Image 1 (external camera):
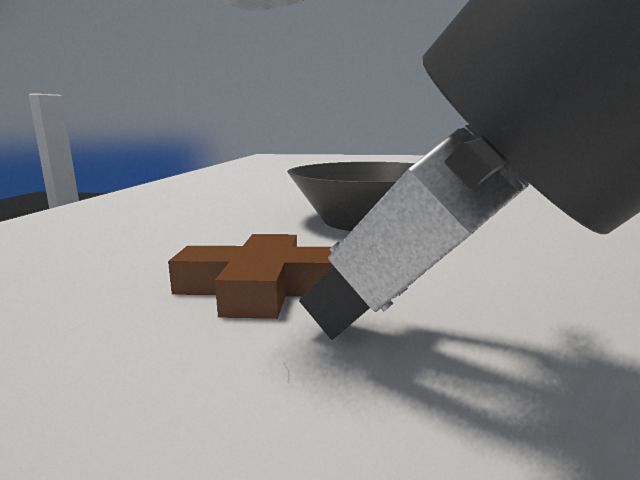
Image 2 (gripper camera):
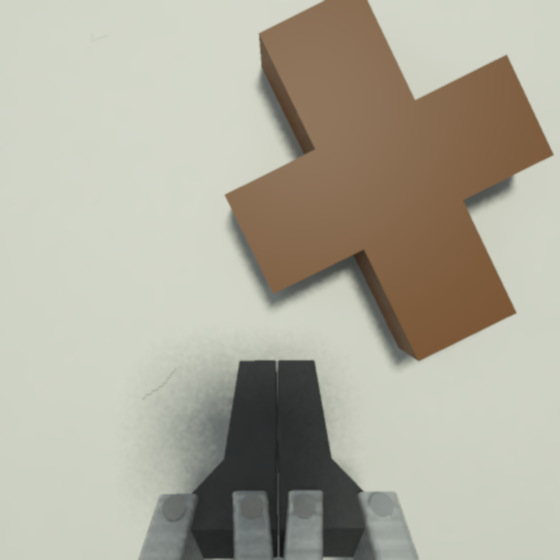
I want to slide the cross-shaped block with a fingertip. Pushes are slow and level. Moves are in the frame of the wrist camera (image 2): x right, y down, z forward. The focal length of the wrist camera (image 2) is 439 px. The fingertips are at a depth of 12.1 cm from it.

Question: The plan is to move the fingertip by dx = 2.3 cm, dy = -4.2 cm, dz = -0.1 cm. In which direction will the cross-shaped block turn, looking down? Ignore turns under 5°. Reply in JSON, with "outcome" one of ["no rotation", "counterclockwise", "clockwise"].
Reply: {"outcome": "no rotation"}

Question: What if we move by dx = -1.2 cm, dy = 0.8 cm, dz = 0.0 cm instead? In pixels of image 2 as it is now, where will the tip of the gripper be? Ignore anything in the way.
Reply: (231, 411)
